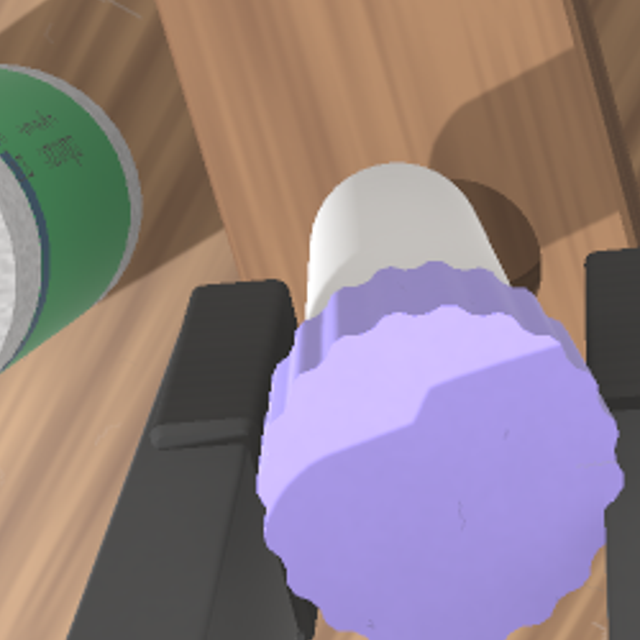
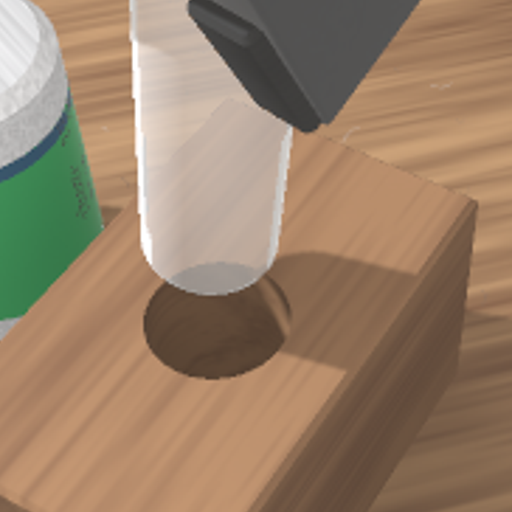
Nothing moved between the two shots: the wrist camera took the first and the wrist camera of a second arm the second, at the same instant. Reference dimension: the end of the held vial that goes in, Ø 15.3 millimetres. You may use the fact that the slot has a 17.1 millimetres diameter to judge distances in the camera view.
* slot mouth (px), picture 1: (452, 267)
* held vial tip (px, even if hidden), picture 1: (396, 244)
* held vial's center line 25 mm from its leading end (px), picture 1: (408, 304)
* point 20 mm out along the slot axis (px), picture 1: (427, 314)
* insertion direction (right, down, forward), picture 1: [-0.02, -0.15, 0.99]
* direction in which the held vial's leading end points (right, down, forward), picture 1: [-0.19, -0.14, 0.97]
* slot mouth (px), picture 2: (217, 318)
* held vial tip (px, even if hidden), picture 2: (210, 241)
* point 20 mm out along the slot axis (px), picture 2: (199, 199)
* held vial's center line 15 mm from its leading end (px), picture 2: (213, 160)
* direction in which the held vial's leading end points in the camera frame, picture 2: [-0.13, 0.47, 0.87]
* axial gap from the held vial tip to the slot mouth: 7.1 mm
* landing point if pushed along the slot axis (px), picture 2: (215, 281)
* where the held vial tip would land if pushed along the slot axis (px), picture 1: (406, 230)
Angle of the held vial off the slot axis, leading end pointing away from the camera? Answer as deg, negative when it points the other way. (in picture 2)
8
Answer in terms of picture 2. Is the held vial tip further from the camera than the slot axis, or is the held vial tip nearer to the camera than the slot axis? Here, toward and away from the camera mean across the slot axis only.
further
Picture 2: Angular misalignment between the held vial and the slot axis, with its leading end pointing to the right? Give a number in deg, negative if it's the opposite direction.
-6
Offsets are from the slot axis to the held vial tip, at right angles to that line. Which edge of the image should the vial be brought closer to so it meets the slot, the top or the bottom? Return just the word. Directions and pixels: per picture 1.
bottom
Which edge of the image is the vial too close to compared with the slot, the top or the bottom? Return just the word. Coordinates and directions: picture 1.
top
